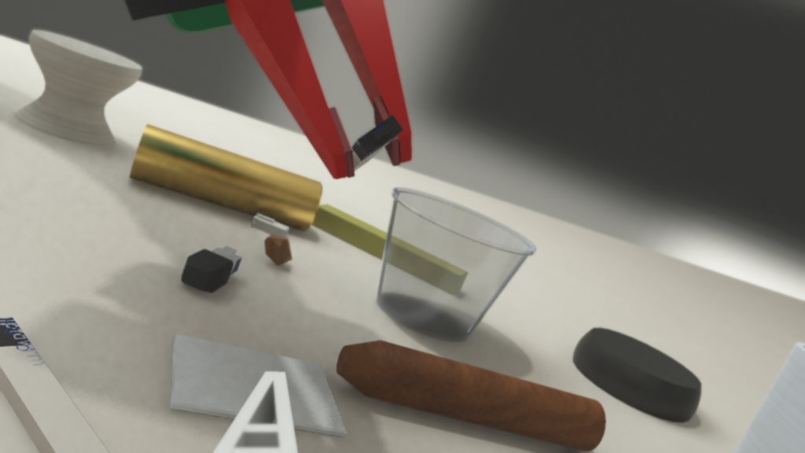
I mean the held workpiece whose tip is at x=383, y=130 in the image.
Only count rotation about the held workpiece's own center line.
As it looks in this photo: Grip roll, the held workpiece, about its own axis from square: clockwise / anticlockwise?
Anticlockwise
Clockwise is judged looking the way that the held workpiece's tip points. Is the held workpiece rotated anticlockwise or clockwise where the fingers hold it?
Clockwise
